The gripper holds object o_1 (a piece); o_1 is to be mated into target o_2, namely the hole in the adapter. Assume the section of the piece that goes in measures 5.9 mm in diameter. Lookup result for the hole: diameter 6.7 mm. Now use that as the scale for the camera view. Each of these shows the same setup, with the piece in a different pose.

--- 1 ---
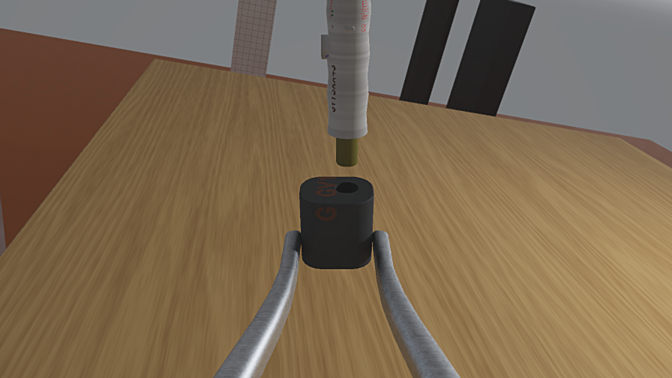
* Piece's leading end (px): (346, 162)

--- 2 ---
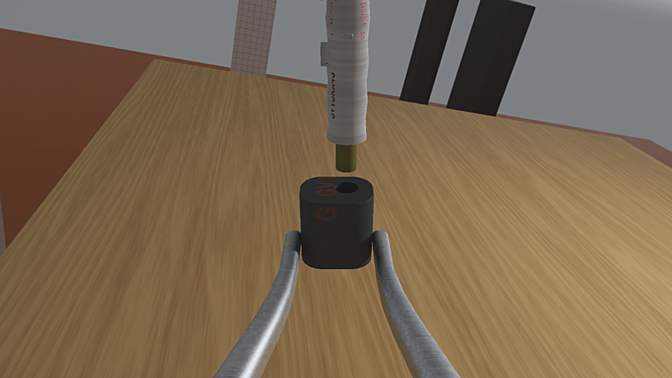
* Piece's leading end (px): (346, 168)

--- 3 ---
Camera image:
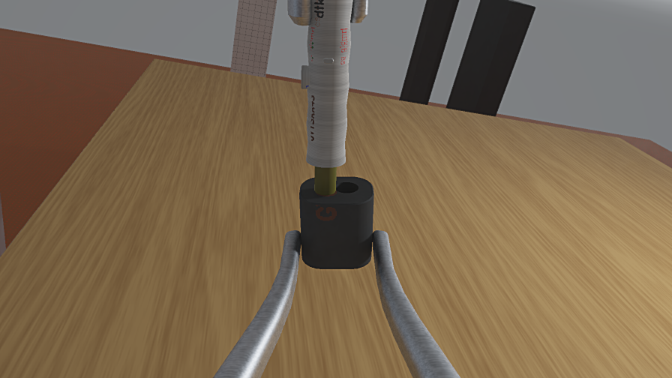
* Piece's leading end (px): (325, 190)

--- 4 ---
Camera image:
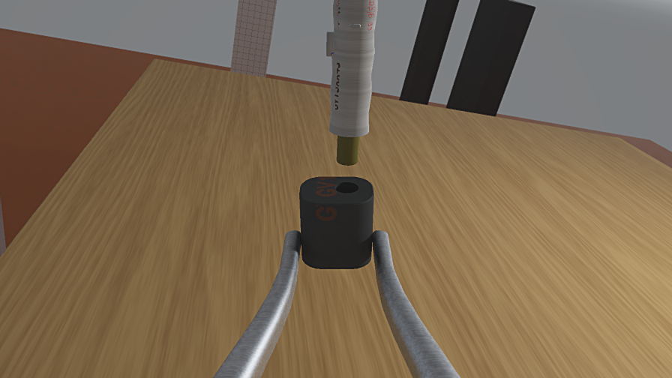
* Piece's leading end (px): (347, 161)

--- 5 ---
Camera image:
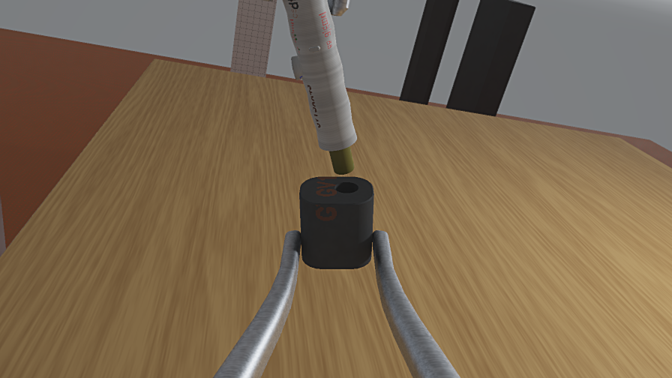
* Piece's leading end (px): (344, 169)

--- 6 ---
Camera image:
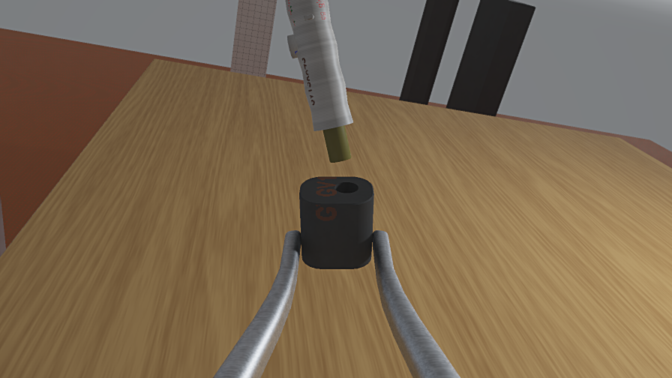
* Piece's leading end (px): (340, 160)

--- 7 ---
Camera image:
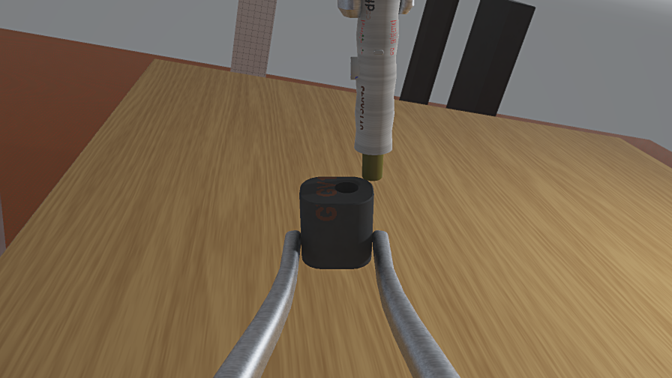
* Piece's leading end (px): (372, 176)
